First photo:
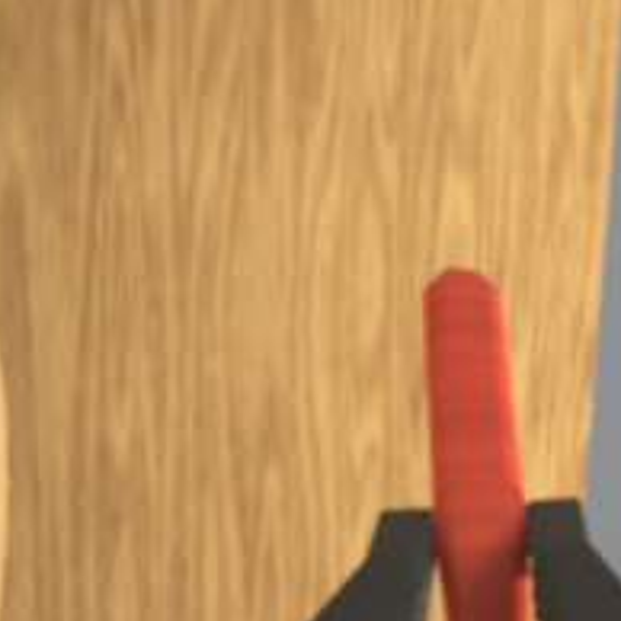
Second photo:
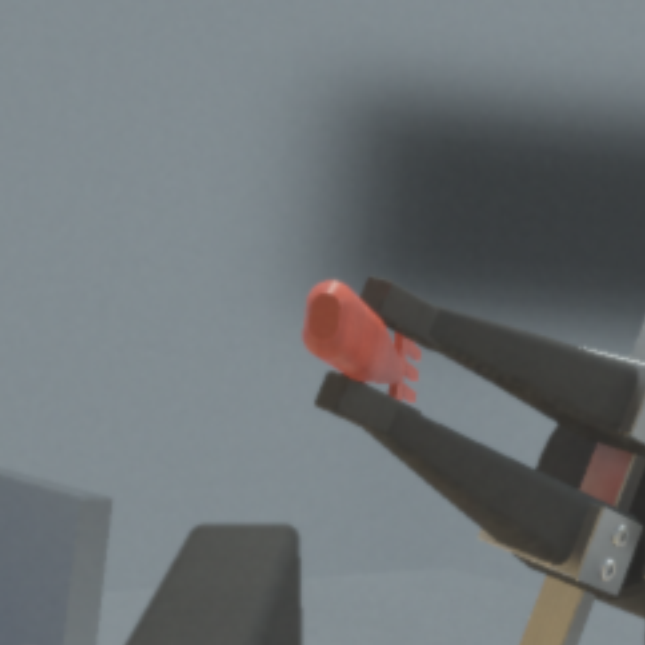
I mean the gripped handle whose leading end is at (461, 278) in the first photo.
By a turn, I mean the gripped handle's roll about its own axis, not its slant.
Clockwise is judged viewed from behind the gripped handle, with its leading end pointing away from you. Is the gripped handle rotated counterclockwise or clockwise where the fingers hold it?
clockwise
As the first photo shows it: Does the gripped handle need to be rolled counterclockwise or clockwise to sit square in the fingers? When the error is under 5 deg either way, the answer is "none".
counterclockwise
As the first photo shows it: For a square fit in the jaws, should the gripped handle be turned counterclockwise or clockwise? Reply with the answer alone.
counterclockwise
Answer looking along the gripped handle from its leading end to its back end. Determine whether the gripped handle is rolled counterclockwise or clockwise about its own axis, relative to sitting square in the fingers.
counterclockwise
